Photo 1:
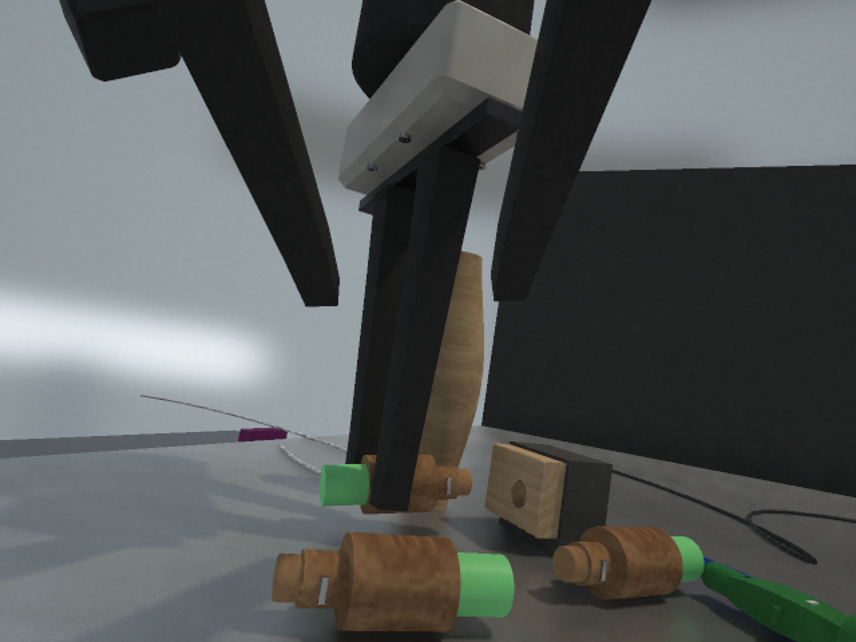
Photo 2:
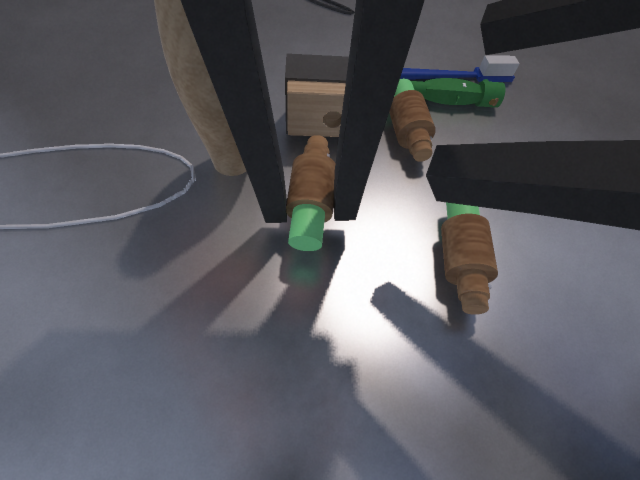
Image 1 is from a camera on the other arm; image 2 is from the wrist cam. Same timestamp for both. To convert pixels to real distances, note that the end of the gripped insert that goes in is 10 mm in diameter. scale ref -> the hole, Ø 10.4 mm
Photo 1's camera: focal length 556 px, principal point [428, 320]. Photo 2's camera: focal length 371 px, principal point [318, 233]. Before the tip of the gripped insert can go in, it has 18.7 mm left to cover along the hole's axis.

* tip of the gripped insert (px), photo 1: [467, 482]
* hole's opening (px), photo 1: [518, 494]
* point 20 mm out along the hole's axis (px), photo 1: [473, 491]
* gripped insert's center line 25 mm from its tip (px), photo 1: [405, 483]
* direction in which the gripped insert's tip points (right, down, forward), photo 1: [0.95, 0.07, 0.31]
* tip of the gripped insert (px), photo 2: [317, 142]
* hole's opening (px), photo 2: [332, 119]
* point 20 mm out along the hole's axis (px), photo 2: [334, 146]
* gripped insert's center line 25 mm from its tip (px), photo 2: [312, 183]
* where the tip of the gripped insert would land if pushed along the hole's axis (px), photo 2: [317, 116]
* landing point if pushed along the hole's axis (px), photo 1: [507, 484]
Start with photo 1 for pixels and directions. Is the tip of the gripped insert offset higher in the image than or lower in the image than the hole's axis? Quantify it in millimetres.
higher, 3.3 mm
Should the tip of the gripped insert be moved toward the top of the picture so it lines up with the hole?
no
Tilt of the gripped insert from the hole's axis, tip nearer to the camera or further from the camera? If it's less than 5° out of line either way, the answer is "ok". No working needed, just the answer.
nearer
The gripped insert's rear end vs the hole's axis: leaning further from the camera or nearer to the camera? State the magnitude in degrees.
further, 7°
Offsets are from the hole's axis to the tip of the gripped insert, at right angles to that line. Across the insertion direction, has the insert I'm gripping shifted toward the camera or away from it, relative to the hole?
It has shifted away from the camera.
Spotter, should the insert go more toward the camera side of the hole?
Yes
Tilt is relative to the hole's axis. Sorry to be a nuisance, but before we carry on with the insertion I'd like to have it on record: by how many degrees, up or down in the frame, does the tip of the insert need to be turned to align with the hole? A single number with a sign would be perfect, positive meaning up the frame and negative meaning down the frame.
-4°
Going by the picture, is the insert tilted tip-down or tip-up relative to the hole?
tip-up
